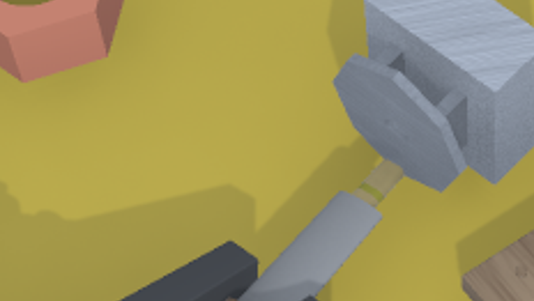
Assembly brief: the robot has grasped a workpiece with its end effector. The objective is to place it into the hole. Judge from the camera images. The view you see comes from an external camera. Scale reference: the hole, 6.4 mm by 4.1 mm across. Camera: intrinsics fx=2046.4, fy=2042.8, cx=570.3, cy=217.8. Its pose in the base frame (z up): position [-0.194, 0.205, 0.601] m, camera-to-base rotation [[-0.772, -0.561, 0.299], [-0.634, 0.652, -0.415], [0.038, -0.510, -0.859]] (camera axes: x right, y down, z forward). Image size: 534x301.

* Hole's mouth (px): (397, 129)
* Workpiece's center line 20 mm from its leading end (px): (332, 236)
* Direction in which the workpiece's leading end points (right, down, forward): [0.57, -0.70, 0.43]
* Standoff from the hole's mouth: 5 mm
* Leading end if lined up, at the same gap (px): (379, 146)
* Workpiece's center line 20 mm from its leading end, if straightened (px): (326, 231)
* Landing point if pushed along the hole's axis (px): (411, 150)
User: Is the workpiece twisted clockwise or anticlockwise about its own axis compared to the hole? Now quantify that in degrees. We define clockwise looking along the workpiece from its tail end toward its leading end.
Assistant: Hard to tell from this view: probably between 12° clockwise and 27° anticlockwise. A closer look or another angle would help.
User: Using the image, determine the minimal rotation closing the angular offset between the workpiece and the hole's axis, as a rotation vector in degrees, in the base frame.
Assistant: [0, 0, -4]
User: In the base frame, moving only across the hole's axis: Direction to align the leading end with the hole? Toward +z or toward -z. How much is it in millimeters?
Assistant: +z, 4 mm
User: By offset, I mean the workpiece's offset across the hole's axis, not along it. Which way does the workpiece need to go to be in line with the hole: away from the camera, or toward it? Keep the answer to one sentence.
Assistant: It needs to go toward the camera.
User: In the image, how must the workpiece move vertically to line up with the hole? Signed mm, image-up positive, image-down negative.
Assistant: +5 mm
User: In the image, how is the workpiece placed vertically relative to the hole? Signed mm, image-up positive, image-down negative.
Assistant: -5 mm
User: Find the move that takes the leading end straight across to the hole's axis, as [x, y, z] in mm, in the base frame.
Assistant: [3.6, 0.0, 4.1]
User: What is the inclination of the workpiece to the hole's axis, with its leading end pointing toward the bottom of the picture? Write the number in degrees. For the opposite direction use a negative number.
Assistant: -4
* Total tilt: 4°
